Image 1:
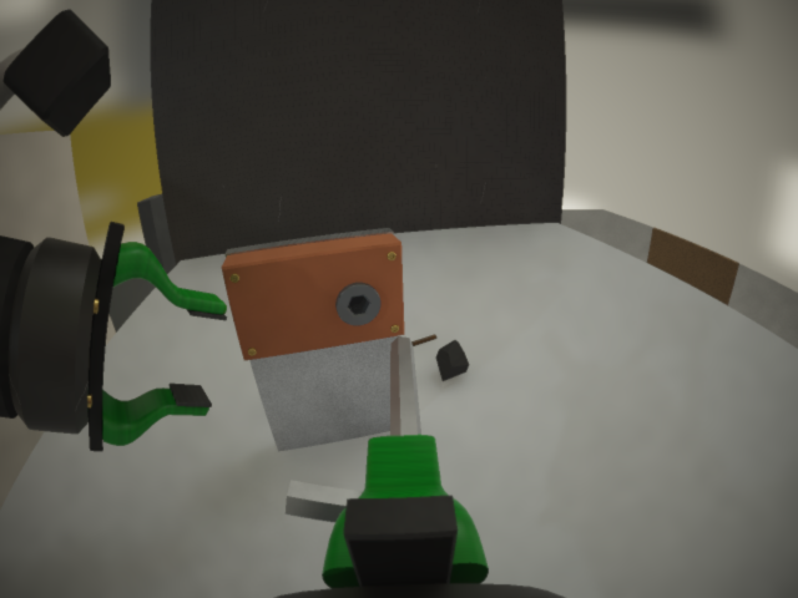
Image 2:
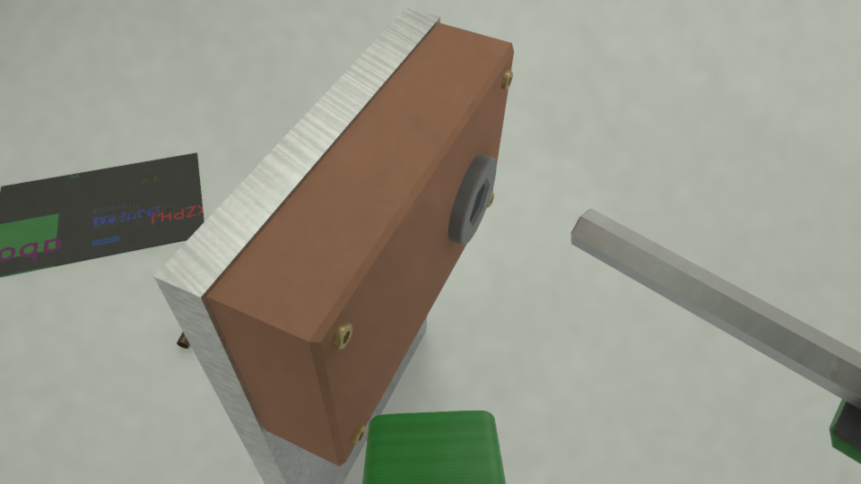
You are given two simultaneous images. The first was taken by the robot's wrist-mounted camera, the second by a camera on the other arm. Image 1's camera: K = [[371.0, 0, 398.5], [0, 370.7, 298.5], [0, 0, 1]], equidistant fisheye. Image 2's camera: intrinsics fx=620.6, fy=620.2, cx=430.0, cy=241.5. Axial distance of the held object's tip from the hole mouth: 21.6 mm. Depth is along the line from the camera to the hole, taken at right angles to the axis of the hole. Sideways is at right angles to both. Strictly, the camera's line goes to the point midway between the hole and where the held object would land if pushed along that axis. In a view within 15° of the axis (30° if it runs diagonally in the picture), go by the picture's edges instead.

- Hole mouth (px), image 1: [359, 306]
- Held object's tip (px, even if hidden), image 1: [401, 344]
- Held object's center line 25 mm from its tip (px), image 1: [403, 378]
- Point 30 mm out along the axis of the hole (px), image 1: [373, 337]
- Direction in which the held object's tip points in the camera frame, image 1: [-0.02, -0.39, 0.92]
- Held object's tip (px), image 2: [579, 225]
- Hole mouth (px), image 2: [479, 202]
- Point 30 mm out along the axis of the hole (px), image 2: [610, 248]
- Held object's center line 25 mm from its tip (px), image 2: [674, 278]
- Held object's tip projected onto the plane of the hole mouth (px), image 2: [496, 196]
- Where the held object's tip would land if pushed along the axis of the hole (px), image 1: [389, 322]
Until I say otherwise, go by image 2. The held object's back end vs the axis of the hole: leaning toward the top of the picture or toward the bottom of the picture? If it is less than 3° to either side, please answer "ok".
Down
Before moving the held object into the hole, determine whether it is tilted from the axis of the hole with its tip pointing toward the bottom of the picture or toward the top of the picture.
Up
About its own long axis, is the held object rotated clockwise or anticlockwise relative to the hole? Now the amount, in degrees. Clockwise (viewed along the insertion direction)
13° clockwise
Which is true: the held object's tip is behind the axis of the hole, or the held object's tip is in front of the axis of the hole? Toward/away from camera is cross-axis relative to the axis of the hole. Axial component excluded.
Behind
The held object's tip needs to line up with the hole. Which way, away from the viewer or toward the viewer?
Toward
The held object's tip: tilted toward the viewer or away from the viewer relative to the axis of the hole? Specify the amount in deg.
12° away
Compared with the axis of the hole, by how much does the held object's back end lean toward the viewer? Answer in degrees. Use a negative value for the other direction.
12
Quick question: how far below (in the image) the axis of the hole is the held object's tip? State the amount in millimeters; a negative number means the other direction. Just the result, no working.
-2.6
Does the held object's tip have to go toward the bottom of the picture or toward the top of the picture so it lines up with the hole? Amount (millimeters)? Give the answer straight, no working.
2.6 mm down
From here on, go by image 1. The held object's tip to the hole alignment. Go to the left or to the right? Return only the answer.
Left
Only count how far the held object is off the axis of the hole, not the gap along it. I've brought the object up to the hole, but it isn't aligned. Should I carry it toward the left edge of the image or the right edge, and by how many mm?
The left edge, 9.0 mm
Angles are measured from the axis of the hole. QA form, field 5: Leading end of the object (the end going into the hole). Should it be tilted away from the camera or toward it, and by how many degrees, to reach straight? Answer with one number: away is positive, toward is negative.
-7°
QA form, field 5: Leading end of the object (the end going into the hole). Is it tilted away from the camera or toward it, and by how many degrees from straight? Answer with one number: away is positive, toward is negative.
7°
